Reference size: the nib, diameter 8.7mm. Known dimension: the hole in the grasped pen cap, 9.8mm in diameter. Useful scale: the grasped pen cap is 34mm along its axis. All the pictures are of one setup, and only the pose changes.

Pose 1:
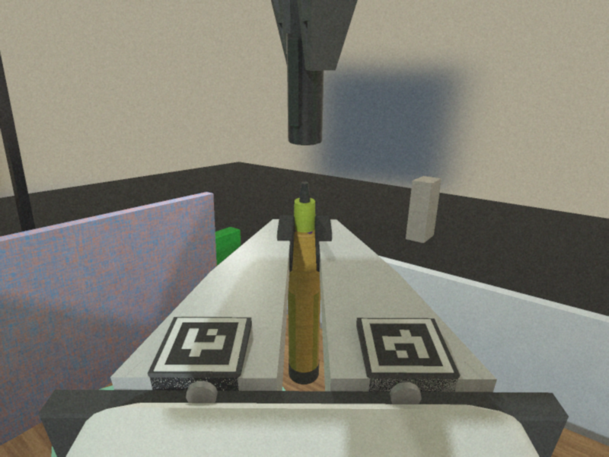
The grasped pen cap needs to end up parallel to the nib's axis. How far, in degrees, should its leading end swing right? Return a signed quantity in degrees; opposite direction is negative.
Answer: 0.0
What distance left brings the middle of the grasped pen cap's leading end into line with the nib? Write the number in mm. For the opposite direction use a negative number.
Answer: 0.0
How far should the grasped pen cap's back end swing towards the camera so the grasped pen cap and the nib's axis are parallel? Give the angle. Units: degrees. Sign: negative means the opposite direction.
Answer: 0.0
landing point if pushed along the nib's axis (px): (304, 182)

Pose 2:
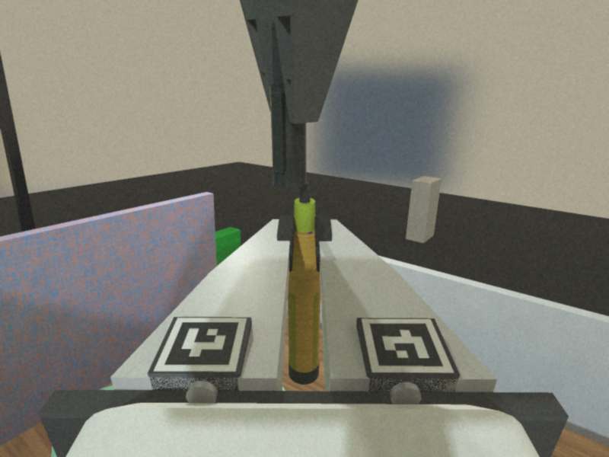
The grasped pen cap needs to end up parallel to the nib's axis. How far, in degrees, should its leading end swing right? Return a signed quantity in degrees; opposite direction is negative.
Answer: -0.1
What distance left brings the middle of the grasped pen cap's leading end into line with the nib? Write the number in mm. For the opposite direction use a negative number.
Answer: -5.6
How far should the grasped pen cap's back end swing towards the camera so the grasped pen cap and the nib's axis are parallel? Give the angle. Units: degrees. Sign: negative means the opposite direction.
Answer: 0.0
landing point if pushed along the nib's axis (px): (289, 184)

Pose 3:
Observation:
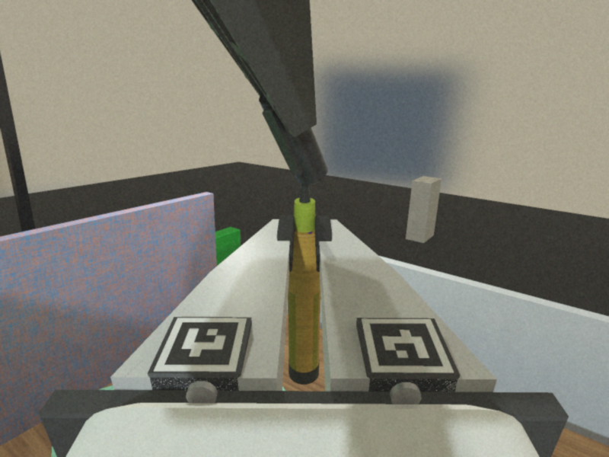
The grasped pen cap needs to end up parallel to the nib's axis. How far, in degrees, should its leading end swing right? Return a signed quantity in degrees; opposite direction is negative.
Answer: -20.1
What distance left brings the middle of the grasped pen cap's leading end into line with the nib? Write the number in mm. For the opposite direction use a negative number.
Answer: +2.8
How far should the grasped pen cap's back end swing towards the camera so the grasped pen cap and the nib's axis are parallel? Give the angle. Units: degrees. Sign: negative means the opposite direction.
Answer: -20.2
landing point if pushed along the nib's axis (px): (312, 181)

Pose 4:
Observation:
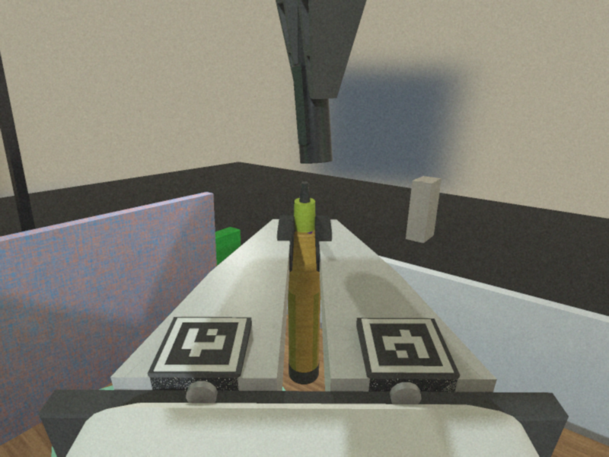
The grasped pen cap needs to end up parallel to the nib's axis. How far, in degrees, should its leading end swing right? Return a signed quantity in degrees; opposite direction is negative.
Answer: -4.9
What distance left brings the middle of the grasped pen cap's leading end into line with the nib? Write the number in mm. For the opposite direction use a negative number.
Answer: +4.2
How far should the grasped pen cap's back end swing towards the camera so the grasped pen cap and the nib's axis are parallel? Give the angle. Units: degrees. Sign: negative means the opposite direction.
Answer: +13.9
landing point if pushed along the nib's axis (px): (316, 179)
